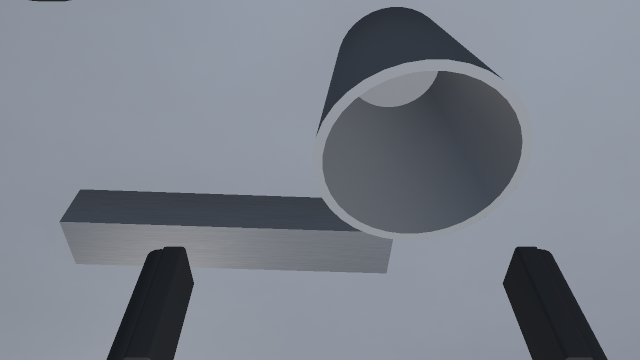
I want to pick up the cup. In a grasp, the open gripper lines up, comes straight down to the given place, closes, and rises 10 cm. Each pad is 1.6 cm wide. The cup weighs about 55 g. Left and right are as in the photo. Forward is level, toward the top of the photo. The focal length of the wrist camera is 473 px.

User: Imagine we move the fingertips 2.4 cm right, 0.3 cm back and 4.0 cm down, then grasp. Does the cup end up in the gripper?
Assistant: No.

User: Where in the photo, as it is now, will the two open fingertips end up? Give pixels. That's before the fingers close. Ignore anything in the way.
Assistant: [270, 196] and [534, 196]
